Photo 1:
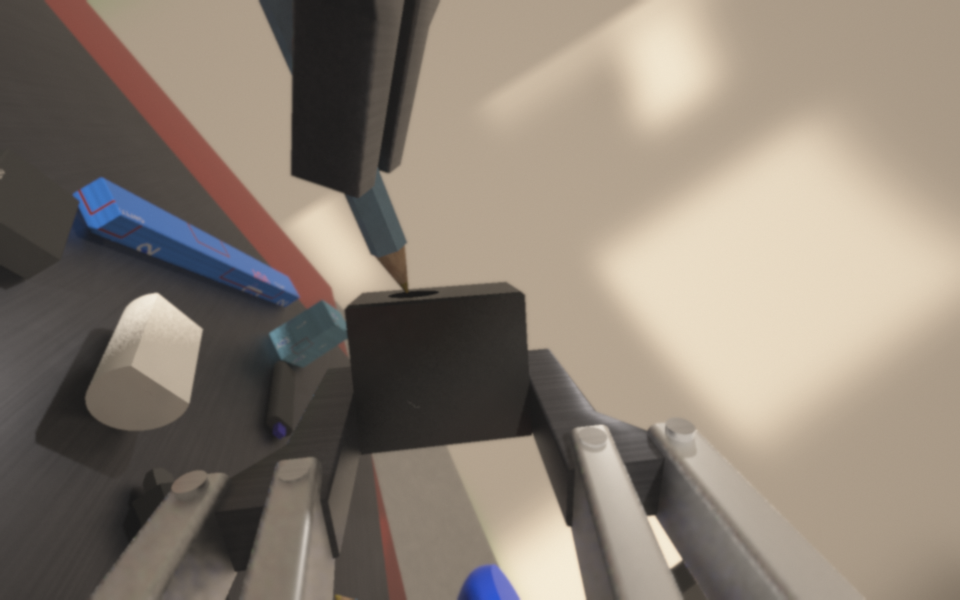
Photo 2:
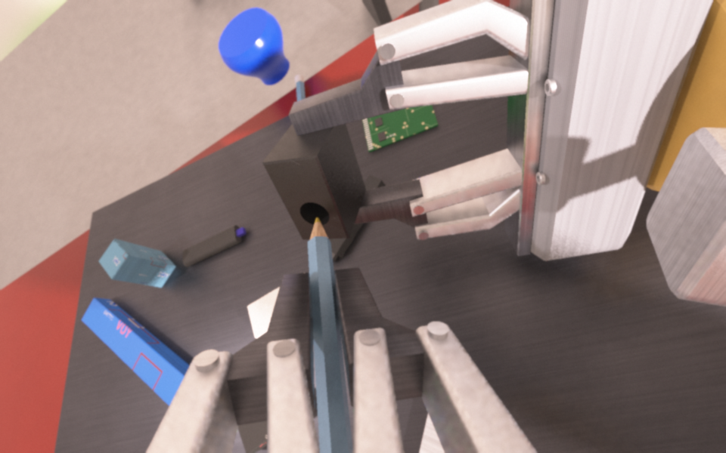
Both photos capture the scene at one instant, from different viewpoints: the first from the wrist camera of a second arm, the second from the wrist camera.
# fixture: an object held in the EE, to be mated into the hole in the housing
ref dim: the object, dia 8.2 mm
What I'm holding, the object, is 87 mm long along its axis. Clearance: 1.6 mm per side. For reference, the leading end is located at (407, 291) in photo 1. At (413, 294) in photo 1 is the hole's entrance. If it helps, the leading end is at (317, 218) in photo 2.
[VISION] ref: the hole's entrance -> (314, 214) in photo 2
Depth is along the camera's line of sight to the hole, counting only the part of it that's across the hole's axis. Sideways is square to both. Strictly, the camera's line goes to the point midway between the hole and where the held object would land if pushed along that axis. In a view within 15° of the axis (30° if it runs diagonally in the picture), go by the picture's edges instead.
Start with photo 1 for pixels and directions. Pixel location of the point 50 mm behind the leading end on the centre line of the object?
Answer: (302, 40)
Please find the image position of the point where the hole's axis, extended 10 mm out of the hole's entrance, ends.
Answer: (409, 249)
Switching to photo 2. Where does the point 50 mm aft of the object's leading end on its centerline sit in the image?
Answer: (328, 357)
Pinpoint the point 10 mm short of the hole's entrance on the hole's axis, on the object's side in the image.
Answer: (305, 233)
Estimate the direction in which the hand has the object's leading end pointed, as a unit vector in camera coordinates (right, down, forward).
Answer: [-0.15, -0.80, 0.58]
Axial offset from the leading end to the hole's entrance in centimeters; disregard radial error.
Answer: 0.07 cm
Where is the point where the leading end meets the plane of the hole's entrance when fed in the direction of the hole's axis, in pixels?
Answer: (317, 217)
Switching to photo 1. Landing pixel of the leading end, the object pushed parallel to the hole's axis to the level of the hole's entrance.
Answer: (407, 295)
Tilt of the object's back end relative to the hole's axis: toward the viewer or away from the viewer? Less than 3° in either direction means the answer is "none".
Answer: toward
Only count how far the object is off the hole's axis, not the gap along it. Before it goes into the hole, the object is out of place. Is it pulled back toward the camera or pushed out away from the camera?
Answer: Pulled back
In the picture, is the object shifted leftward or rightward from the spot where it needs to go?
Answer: It's shifted leftward.
